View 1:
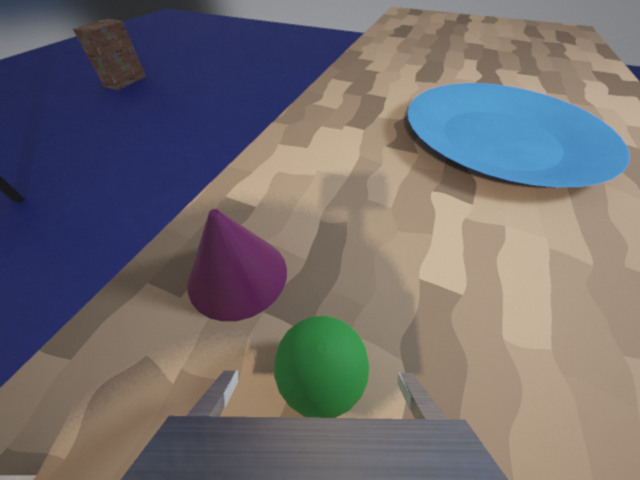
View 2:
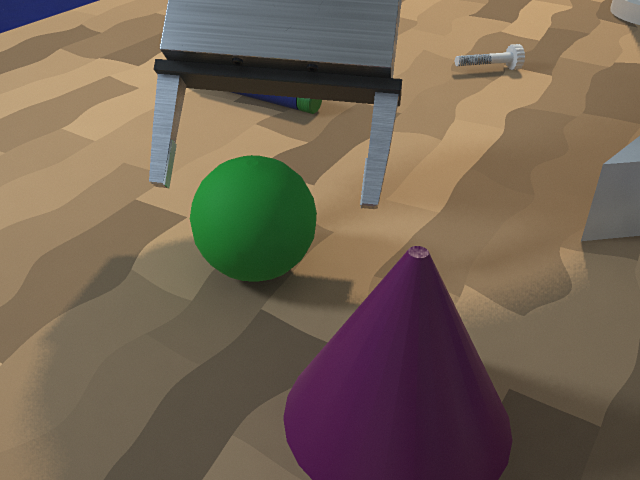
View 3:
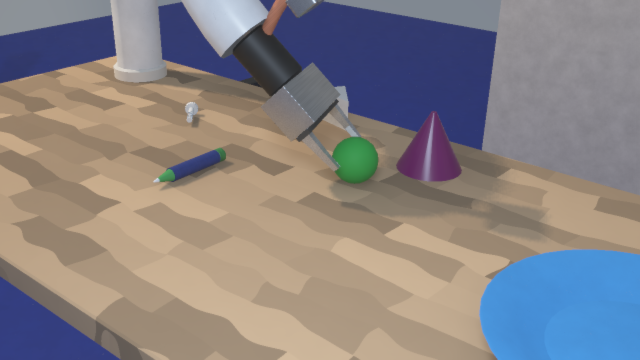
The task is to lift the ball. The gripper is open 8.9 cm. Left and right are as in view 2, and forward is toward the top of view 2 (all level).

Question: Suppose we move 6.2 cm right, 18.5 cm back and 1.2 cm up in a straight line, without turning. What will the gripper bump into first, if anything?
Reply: The plastic cone
